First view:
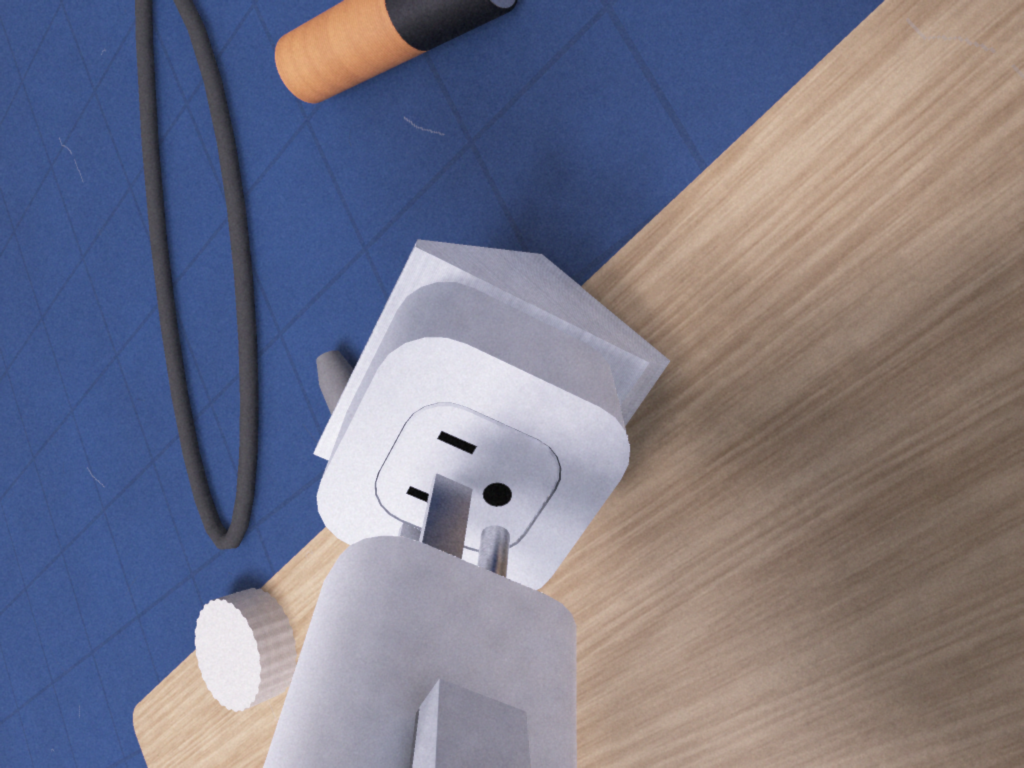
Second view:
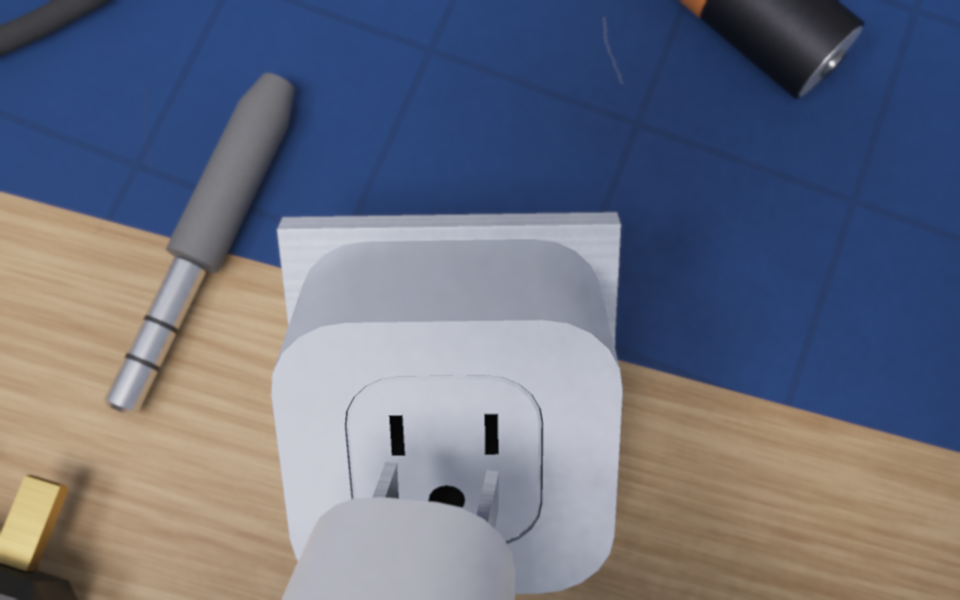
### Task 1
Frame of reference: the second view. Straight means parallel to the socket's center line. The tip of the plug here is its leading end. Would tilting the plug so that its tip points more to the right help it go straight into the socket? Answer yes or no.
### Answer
no

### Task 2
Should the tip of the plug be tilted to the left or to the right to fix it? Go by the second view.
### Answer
The tip should be tilted to the left.
